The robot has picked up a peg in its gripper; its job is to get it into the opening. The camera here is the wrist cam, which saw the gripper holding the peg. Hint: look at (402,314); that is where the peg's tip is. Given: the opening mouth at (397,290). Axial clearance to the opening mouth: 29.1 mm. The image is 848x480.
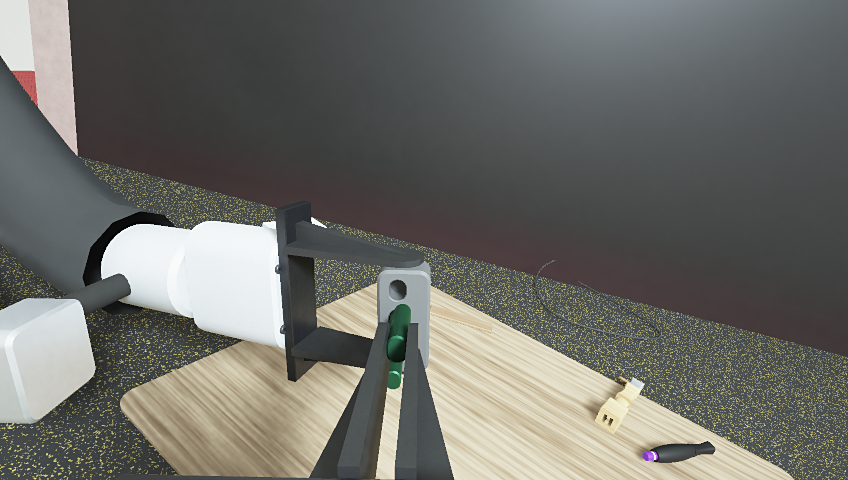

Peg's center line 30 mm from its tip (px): (398,342)
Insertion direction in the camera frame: [0.01, -0.28, 0.96]
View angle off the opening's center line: 23 degrees
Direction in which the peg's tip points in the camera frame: [0.00, -0.13, 0.99]
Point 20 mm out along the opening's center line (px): (394,309)
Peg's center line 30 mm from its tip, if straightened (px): (397,355)
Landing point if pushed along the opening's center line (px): (406,285)
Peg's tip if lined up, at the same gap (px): (392,320)
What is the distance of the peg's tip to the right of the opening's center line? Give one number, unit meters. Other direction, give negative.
0.004
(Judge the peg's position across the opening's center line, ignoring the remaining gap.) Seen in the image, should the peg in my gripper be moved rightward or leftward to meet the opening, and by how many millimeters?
Leftward, 4 mm
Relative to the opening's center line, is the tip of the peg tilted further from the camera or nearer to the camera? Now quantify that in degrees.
Further, 9 degrees
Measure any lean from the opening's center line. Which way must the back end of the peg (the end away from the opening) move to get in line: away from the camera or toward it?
Away from the camera
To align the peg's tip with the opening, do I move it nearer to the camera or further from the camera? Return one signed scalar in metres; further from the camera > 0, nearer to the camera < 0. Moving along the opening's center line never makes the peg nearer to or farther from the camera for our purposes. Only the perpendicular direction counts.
0.003
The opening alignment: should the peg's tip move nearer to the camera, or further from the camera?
Further
